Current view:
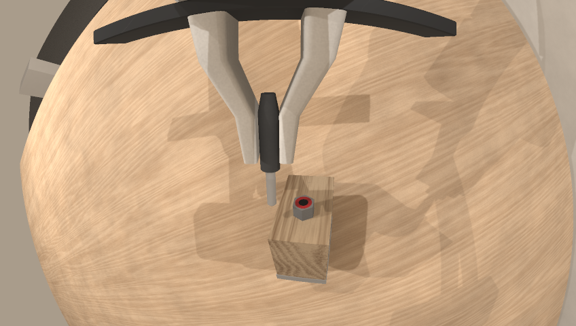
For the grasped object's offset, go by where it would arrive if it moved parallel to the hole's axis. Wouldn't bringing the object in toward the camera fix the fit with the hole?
No
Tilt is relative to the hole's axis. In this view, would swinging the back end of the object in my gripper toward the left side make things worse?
No
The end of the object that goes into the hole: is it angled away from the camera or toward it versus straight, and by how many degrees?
Toward the camera, 7°
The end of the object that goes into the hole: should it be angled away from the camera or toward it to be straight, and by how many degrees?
Away from the camera, 7°
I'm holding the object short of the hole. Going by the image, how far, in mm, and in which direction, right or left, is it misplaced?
14 mm, left
